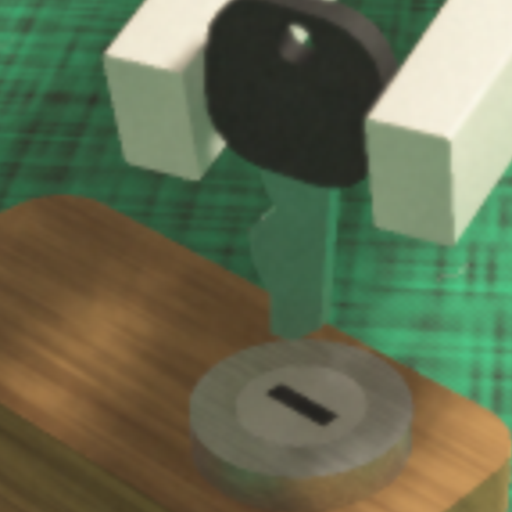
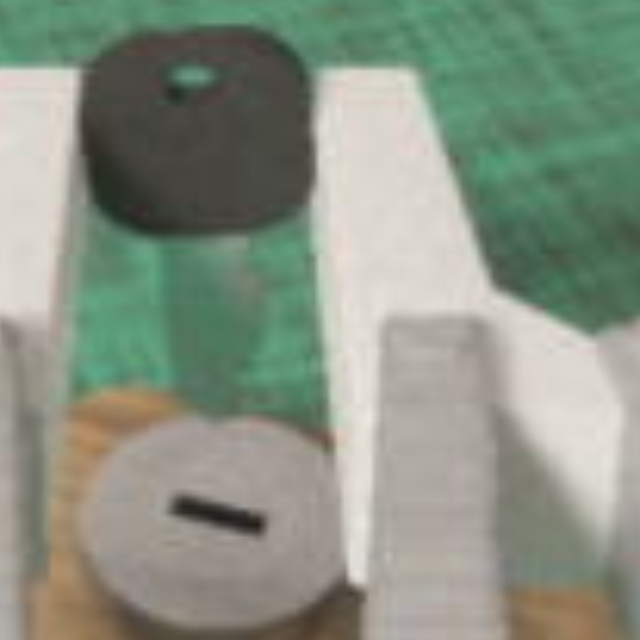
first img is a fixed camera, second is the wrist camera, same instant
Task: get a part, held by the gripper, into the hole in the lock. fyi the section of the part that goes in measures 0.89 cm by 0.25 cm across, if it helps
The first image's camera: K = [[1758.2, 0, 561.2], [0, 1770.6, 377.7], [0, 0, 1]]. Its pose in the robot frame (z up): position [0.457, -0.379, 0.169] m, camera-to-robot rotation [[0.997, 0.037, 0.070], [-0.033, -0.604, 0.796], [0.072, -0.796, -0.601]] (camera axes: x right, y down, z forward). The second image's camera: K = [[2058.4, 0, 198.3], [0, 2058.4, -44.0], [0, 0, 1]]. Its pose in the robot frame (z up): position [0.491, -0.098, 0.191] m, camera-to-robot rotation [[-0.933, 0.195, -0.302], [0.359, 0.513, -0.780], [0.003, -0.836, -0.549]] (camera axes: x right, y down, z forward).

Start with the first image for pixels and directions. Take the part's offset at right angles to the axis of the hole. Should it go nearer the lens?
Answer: No

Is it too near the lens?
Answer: Yes

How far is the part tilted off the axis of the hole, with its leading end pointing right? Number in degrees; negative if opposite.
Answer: -4

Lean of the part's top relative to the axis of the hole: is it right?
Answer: yes

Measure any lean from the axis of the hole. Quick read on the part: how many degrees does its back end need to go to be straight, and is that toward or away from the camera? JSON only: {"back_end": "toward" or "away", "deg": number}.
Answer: {"back_end": "away", "deg": 4}

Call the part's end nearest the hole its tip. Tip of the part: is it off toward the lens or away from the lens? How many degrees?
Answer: Away from the lens, 4°

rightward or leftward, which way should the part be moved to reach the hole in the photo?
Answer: rightward

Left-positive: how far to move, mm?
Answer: -1.5 mm

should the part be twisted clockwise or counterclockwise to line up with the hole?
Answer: clockwise

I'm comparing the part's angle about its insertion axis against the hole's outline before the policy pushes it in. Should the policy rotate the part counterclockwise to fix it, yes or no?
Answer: No.

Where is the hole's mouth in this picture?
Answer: (301, 404)

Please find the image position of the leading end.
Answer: (286, 331)

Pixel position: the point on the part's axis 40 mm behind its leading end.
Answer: (304, 5)

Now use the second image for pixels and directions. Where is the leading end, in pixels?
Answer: (227, 411)

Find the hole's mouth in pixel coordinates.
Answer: (219, 515)

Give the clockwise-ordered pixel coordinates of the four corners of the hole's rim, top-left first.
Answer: (176, 492), (271, 516), (262, 538), (167, 514)

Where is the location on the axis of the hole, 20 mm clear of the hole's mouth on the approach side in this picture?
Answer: (220, 357)

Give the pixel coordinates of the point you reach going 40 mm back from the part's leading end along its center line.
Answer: (189, 42)

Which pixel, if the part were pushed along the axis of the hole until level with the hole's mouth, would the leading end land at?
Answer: (225, 499)

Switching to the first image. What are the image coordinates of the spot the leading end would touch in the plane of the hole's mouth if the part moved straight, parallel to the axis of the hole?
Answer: (289, 413)
